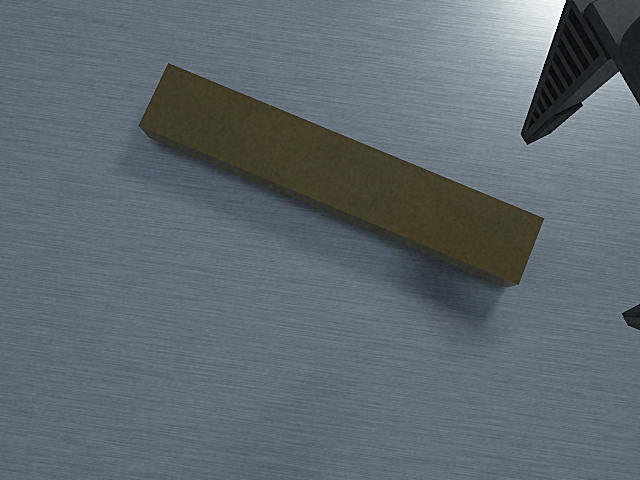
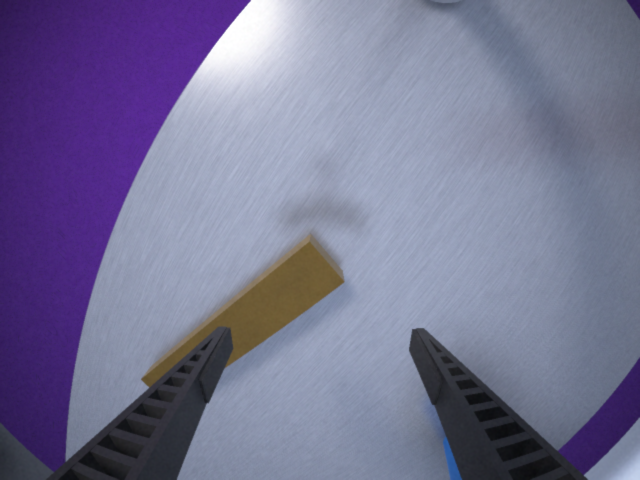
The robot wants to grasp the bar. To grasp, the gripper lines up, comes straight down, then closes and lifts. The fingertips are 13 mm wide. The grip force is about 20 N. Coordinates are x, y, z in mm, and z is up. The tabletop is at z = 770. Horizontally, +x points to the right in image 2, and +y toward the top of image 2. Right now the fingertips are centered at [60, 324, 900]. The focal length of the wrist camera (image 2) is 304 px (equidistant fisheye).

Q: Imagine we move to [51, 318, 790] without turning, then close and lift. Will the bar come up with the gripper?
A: No
